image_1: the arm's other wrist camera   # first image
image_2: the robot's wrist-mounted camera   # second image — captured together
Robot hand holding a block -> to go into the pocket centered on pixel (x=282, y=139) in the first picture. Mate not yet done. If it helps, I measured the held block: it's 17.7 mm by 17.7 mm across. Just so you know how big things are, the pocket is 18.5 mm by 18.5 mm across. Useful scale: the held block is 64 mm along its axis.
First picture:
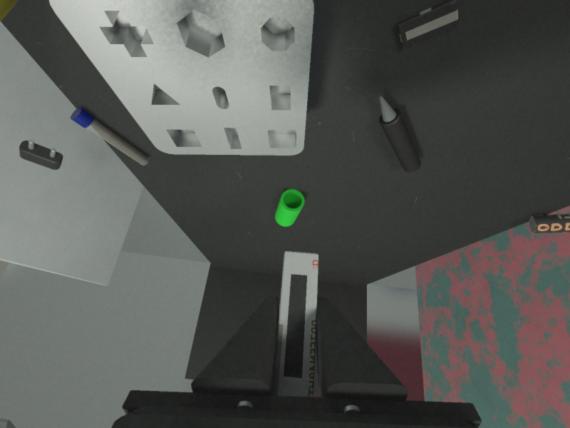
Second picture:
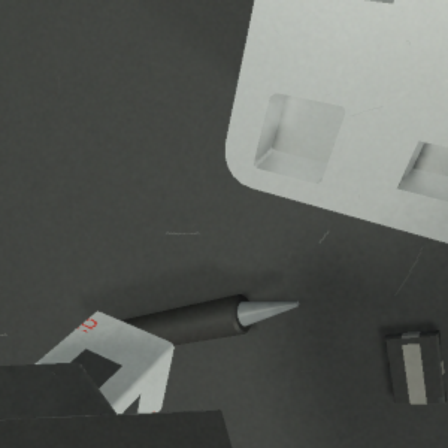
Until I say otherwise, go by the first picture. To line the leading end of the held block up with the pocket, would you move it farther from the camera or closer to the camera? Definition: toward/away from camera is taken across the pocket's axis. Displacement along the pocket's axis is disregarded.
farther
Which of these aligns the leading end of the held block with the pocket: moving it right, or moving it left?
left
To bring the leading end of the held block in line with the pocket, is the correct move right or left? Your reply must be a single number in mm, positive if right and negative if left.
-12.6
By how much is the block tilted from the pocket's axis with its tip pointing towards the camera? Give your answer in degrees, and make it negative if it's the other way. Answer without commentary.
0
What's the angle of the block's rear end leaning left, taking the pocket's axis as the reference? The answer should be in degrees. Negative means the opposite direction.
+3
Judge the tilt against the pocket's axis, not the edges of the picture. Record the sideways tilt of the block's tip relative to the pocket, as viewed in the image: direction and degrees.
Right, 3°
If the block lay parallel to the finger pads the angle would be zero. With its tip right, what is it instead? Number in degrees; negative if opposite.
+3
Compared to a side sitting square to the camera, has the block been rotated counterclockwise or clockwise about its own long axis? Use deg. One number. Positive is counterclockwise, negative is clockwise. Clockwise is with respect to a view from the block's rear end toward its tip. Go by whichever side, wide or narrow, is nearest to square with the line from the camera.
-1
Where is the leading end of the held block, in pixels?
(301, 256)
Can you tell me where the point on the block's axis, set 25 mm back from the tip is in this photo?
(298, 304)
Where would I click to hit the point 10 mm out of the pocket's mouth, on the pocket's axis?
(281, 151)
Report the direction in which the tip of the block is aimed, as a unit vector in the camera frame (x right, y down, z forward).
[0.08, -0.92, 0.38]
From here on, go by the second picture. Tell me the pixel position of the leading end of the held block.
(130, 360)
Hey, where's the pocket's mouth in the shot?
(296, 139)
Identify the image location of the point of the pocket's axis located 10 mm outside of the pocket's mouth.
(279, 155)
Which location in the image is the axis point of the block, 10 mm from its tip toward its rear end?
(103, 386)
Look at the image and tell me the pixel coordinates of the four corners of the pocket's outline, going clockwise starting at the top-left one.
(271, 91), (347, 107), (320, 185), (252, 167)
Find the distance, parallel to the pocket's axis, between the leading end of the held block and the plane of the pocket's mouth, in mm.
79.7 mm
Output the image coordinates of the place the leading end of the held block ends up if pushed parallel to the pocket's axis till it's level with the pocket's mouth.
(291, 191)
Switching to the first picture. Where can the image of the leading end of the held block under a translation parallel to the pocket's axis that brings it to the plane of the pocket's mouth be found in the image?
(301, 137)
